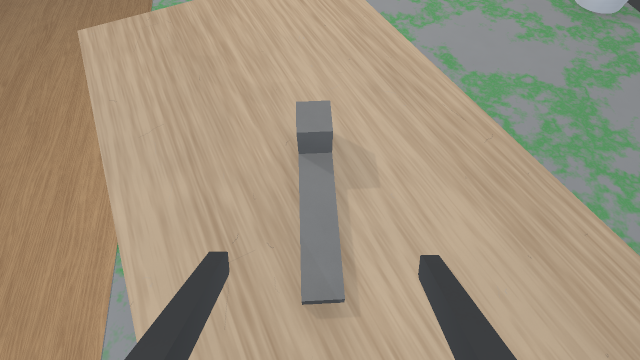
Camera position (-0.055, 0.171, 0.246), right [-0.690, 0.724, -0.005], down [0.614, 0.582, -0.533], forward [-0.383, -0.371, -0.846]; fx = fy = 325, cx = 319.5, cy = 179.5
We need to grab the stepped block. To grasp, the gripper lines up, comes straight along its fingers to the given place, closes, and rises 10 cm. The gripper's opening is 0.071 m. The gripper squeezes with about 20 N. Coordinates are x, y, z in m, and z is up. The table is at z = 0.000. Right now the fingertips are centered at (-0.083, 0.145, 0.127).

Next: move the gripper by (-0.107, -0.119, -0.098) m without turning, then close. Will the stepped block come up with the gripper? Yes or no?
Yes
